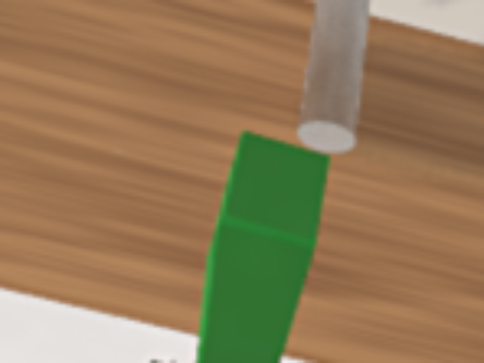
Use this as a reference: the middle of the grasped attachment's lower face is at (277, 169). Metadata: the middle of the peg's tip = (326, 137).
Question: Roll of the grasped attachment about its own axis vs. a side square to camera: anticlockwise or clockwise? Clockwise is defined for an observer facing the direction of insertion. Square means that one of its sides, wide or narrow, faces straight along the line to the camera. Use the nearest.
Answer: clockwise
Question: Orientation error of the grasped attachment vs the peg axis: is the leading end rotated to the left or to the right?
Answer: right
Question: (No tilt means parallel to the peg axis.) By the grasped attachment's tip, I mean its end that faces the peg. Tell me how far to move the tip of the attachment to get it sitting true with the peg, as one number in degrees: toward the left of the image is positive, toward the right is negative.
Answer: 2°
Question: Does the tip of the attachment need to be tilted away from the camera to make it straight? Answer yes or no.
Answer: no
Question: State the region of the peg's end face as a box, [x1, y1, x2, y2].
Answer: [297, 121, 355, 152]
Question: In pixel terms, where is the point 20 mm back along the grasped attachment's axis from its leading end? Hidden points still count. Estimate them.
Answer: (261, 248)
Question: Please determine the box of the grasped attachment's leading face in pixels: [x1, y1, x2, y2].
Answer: [225, 128, 332, 208]
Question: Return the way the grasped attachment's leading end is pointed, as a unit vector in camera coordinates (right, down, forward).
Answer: [0.17, -0.76, 0.62]
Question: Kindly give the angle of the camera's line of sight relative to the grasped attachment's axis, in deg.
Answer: 37
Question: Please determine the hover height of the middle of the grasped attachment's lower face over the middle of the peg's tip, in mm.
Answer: 10
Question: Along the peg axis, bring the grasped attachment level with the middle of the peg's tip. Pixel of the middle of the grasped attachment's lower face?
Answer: (284, 126)
